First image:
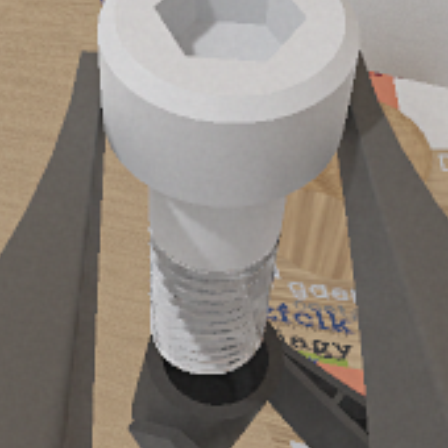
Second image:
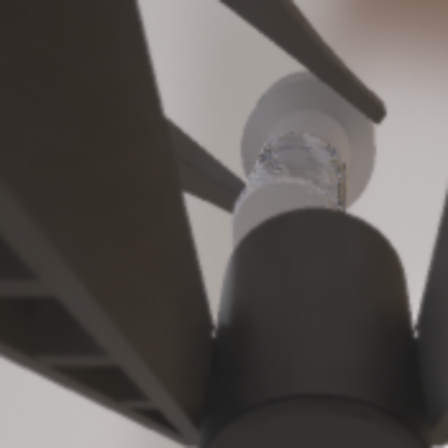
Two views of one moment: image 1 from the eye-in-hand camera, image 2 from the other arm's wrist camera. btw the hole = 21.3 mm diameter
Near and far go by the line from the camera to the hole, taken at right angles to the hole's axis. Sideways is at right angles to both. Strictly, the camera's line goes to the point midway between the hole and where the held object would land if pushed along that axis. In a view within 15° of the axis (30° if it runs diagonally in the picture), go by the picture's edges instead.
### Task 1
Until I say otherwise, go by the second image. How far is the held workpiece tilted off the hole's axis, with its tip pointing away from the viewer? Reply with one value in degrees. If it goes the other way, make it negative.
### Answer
-9
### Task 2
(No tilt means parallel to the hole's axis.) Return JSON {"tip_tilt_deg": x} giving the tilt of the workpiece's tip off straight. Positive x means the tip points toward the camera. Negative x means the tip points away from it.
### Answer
{"tip_tilt_deg": 9}
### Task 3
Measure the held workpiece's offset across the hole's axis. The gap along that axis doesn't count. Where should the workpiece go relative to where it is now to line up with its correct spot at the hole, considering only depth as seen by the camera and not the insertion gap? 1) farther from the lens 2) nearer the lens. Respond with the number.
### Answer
2
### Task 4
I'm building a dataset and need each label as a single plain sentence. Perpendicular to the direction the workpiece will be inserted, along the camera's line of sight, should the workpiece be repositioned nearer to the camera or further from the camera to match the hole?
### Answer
It should be repositioned nearer to the camera.
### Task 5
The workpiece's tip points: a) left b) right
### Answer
a
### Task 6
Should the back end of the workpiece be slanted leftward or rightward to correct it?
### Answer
It should be slanted leftward.
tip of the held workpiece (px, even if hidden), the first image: (207, 328)
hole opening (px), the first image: (215, 356)
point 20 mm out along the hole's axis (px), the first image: (232, 322)
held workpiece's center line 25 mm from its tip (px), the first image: (213, 254)
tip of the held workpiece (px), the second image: (285, 235)
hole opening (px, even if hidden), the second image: (314, 294)
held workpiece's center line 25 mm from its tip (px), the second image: (296, 195)
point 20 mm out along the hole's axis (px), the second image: (314, 231)
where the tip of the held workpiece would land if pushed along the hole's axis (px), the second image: (281, 308)
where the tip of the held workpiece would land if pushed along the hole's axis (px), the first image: (190, 367)
